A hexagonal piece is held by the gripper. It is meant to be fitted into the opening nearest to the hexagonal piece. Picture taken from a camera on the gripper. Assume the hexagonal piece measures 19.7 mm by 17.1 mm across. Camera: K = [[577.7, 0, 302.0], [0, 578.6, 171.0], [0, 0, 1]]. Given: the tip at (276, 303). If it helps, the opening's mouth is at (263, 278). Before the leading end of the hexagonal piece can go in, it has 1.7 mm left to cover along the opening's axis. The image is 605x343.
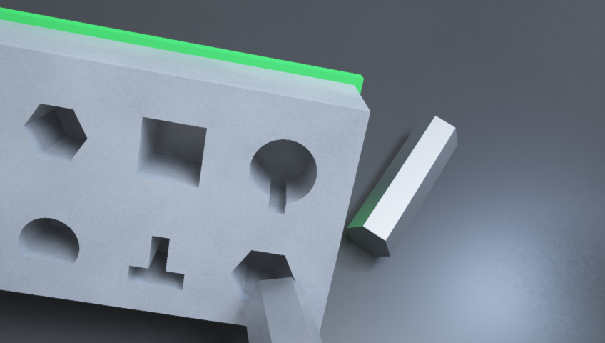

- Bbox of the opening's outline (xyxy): [231, 250, 294, 305]
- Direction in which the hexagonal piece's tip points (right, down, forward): [-0.18, -0.35, 0.92]
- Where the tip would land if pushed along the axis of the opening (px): (276, 300)
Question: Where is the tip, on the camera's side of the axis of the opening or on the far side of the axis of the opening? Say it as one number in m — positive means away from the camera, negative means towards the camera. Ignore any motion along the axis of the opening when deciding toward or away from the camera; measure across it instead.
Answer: 0.0074
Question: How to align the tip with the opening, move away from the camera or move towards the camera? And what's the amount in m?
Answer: Towards, 0.0074 m
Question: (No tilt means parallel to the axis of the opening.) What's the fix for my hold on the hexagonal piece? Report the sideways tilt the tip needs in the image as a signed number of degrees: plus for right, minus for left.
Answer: 9°
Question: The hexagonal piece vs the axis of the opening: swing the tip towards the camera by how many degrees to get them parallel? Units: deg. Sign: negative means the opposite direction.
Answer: -1
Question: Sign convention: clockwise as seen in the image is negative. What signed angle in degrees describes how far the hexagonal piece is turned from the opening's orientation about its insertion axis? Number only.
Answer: 11
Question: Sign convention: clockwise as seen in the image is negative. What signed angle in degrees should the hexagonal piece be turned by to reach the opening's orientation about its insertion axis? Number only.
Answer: -11
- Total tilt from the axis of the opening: 9 degrees
